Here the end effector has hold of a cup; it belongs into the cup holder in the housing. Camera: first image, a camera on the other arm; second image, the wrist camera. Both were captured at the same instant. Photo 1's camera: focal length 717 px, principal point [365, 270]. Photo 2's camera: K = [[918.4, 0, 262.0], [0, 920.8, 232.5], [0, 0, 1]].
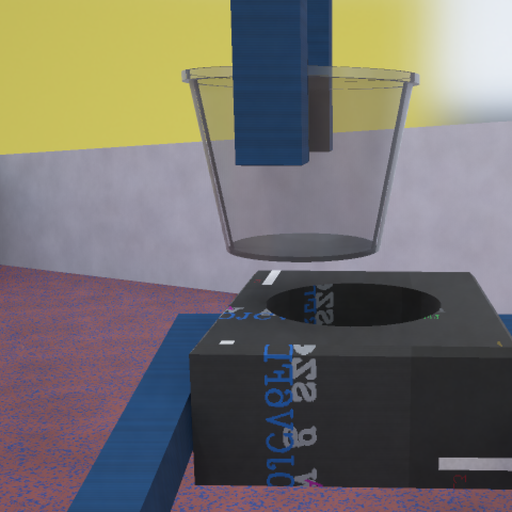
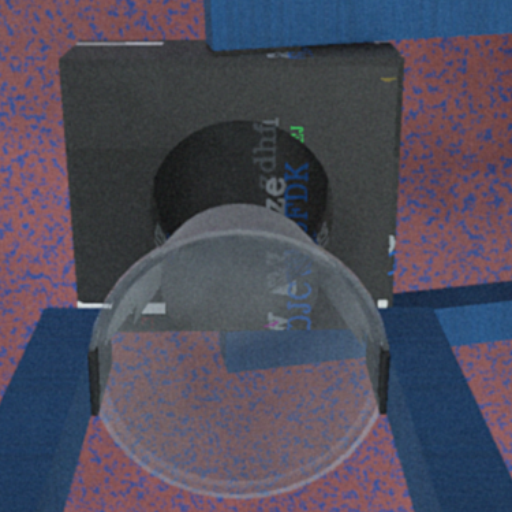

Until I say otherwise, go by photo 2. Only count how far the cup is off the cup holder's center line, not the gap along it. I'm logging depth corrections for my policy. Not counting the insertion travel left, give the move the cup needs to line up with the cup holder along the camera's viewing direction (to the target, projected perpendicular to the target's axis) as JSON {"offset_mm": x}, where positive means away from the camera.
{"offset_mm": -12.1}
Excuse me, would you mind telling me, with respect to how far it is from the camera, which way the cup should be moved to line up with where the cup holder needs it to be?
Nearer the camera
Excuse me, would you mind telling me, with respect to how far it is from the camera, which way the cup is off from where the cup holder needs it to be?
Too far from the camera
